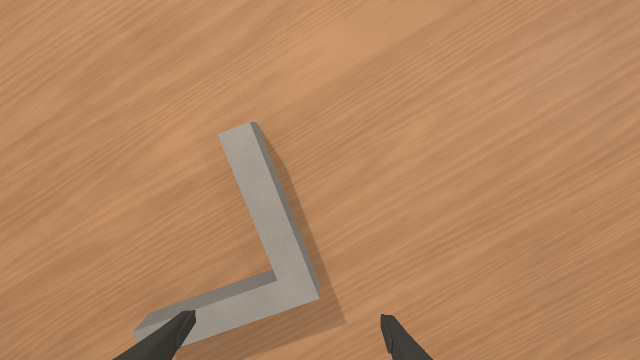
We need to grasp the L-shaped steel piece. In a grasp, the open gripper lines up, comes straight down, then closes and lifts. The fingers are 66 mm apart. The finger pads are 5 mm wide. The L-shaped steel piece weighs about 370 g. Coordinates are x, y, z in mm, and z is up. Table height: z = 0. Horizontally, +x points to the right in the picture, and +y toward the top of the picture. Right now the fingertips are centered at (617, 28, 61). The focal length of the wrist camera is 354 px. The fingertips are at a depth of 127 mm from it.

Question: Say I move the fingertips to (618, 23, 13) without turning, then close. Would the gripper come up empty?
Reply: No

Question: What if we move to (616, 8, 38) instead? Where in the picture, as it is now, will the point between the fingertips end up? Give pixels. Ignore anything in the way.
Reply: (289, 332)

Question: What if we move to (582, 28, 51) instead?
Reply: (198, 304)
